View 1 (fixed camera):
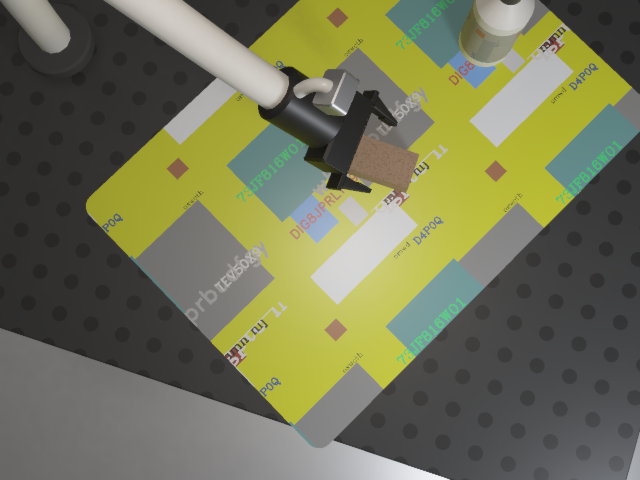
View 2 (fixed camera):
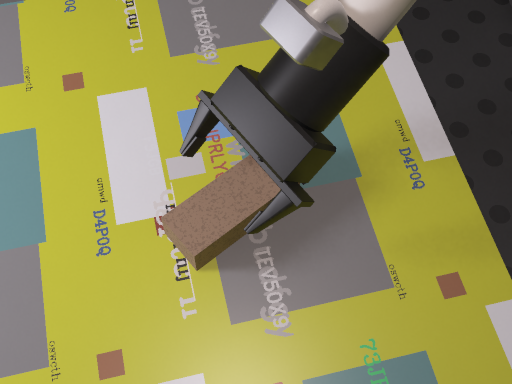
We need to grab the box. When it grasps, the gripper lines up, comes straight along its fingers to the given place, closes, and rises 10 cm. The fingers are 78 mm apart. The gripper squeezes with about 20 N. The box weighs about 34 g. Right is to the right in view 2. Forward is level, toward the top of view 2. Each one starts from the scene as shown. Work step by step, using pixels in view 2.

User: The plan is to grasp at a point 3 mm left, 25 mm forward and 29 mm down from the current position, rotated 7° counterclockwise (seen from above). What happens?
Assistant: Open fingertips: (182, 153) and (248, 213)
Their height above the table: 21 mm
Way in: a finger hits the box at (266, 194).
Answer: A finger hits the box on the way in.

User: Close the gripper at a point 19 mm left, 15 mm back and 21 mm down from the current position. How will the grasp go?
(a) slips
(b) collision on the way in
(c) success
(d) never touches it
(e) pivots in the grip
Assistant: Open fingertips: (164, 186) and (221, 258)
Their height above the table: 30 mm
Way in: clear.
The fingers overlap it by 8 mm from their tips.
Width at the pads: 42 mm
Once gripped, the pads press on it head-on.
Weight: about 34 g
Center of mass: (232, 205)
The pads can hold that.
Answer: c

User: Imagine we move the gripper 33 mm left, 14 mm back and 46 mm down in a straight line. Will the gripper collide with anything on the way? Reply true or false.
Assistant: Path of the gripper's tip: (216, 192) to (177, 233)
Height above the table: 50 mm to 4 mm
After 49 mm, the body of the gripper hits the box at (255, 211).
Answer: true

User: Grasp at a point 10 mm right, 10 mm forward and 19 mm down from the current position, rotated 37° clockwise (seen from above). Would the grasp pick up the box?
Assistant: Open fingertips: (231, 150) and (230, 237)
Their height above the table: 31 mm
Way in: clear.
The fingers overlap it by 6 mm from their tips.
They meet a corner or a slope.
That's too steep for friction to hold.
Answer: No.

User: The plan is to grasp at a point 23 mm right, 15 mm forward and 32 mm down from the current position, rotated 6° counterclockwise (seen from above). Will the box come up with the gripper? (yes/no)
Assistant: Open fingertips: (214, 164) and (280, 225)
Their height above the table: 18 mm
Way in: clear.
The fingers overlap it by 26 mm from their tips.
Width at the pads: 43 mm
Once gripped, the pads press on it head-on.
Weight: about 34 g
Center of mass: (232, 205)
The pads can hold that.
Answer: yes

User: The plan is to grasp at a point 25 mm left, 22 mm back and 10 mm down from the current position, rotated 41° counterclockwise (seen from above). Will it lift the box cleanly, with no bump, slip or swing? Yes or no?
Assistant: Open fingertips: (134, 214) and (234, 233)
Their height above the table: 40 mm
Way in: clear.
Between the pads: nothing. They close 7 mm to the side of it.
Answer: No
